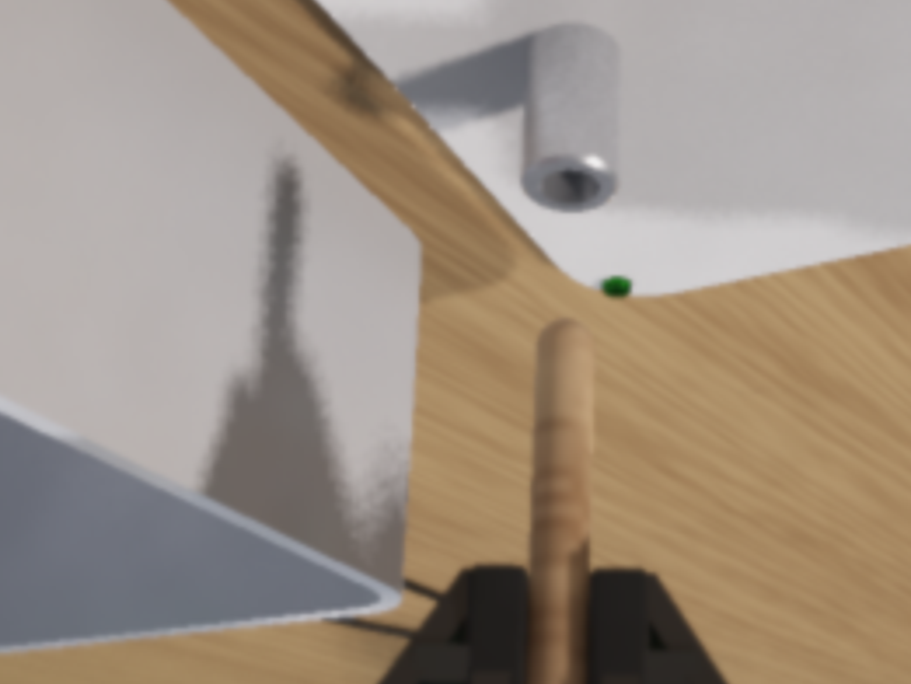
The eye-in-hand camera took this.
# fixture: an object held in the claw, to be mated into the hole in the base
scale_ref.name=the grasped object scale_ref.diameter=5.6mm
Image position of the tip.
(566, 321)
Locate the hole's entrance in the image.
(569, 187)
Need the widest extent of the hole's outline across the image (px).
61
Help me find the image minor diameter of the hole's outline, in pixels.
34
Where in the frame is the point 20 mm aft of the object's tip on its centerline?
(560, 521)
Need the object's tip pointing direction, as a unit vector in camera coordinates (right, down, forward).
[0.03, -0.97, 0.24]
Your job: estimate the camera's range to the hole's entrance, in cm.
13.8 cm
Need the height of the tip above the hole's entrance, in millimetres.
14.3
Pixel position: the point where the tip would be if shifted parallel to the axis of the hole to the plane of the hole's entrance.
(569, 188)
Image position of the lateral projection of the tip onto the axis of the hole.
(566, 321)
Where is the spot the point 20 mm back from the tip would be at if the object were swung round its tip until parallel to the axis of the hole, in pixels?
(560, 521)
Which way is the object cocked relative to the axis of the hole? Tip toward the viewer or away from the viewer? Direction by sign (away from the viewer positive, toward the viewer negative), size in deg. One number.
0
